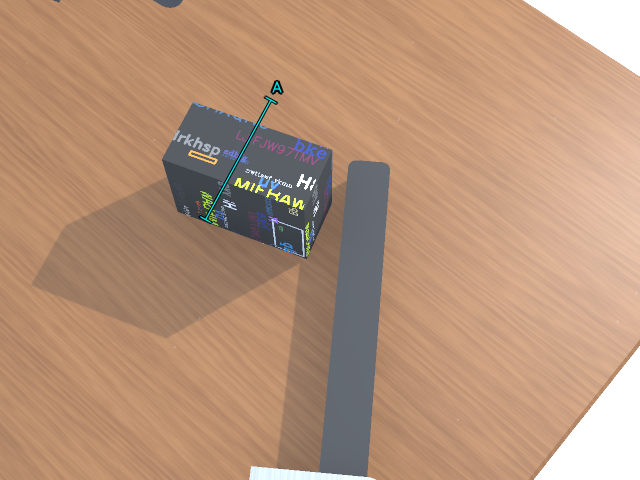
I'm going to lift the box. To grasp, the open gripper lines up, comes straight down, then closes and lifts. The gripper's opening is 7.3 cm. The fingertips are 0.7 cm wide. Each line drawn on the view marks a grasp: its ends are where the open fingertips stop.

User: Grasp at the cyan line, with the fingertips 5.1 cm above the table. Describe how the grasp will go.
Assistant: It's held firmly, and lifts cleanly.
